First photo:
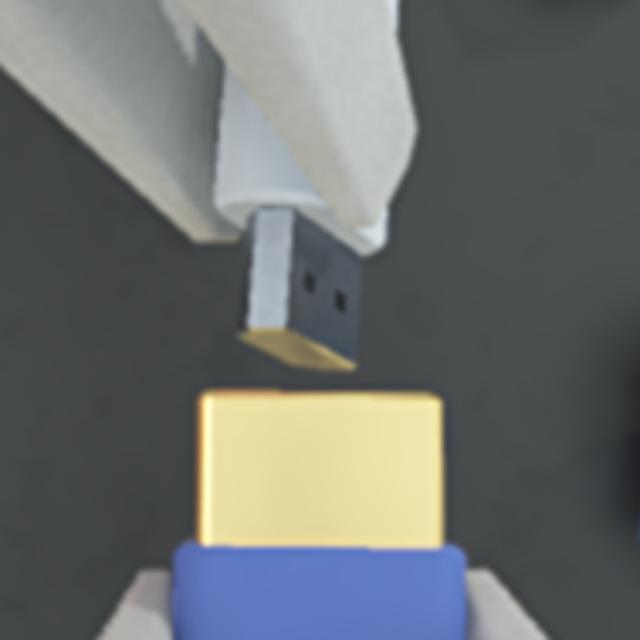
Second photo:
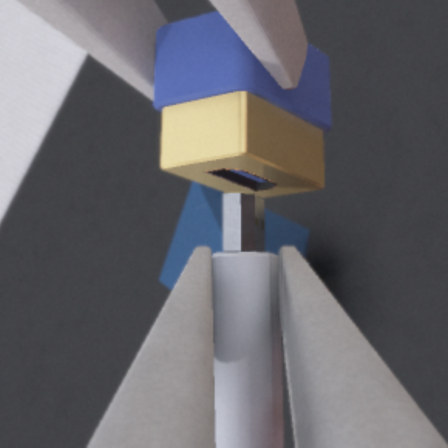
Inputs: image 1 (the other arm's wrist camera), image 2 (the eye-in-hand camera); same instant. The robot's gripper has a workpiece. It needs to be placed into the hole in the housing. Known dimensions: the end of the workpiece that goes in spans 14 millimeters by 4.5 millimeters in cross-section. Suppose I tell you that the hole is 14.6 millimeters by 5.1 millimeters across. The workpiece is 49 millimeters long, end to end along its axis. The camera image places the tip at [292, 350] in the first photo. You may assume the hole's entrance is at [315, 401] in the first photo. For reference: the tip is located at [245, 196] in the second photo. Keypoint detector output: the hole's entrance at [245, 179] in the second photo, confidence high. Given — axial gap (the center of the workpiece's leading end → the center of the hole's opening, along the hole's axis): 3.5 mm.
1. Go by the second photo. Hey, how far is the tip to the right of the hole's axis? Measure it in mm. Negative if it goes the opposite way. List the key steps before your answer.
Tip at [245, 196], hole at [245, 179]
Gap along the axis ≈ 3.5 mm
Pushed straight in, it lands at [245, 174]
Its miss has a component of 0.1 px to the left
Scale that way ≈ 6.21 px/mm
Offset = 0.1 / 6.21 = 0.0 mm
Final answer: 0.0
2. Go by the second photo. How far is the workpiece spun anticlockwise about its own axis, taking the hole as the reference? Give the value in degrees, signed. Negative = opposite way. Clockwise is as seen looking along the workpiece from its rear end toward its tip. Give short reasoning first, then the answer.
Across its tip, its midline runs from [231, 196] to [259, 195]
Matched to the hole, that would run from [233, 196] to [257, 195]
So it's rolled about 23° clockwise
Final answer: -23
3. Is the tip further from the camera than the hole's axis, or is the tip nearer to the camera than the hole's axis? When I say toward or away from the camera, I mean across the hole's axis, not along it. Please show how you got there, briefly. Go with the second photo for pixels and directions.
The second photo: tip at [245, 196], hole at [245, 179]
The first photo: tip at [292, 350], hole at [315, 401]
Let g be the gap along the axis, d the offset away from the second photo's camera, and s the offset to the right in the second photo
s ≈ 0.0 mm
In the second photo it looks 2.6 mm out along the axis: 0.97 g + 0.25 d = 2.6
In the first photo it looks -1.7 mm across the axis (right is positive): 0.52 d - 0.85 s = -1.7
Solving: g = 3.5 mm, d = -3.3 mm
Final answer: Nearer
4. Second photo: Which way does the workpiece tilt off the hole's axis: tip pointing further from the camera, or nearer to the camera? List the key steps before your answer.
If it were straight, the workpiece would be seen about 77° from end-on
It's seen about 84° from end-on
Its rear end leans 84 - 77 = 7° further from the camera, so its tip points nearer to the camera
Final answer: Nearer
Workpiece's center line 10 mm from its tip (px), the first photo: [301, 216]
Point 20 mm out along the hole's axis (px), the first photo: [316, 132]
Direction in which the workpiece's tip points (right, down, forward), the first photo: [-0.08, 0.95, -0.30]
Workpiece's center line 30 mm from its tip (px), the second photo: [248, 397]
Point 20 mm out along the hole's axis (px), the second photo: [245, 306]
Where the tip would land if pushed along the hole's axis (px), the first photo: [292, 399]
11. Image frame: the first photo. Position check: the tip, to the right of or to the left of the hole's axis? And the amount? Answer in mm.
Left, 1.7 mm
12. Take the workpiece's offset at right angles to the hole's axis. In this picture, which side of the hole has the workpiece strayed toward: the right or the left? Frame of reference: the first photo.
It has strayed toward the left.
